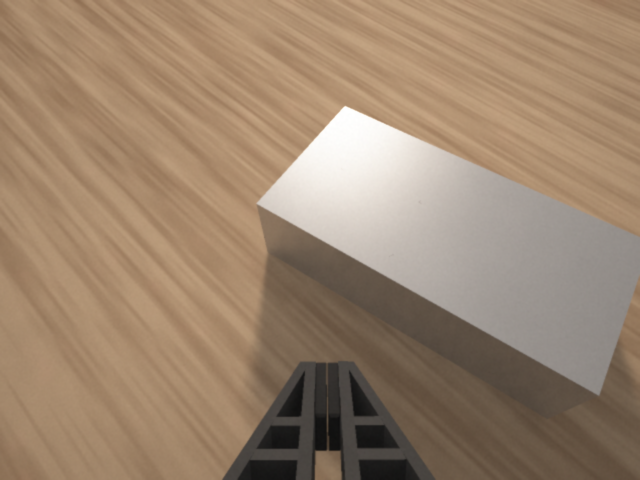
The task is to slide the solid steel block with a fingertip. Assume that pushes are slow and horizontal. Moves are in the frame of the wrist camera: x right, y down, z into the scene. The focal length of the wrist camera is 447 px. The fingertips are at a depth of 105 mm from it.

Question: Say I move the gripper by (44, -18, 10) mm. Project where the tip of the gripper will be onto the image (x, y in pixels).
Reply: (495, 294)

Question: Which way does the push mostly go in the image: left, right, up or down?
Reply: right

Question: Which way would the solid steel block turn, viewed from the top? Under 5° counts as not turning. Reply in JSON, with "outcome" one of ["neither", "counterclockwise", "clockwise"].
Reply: {"outcome": "counterclockwise"}
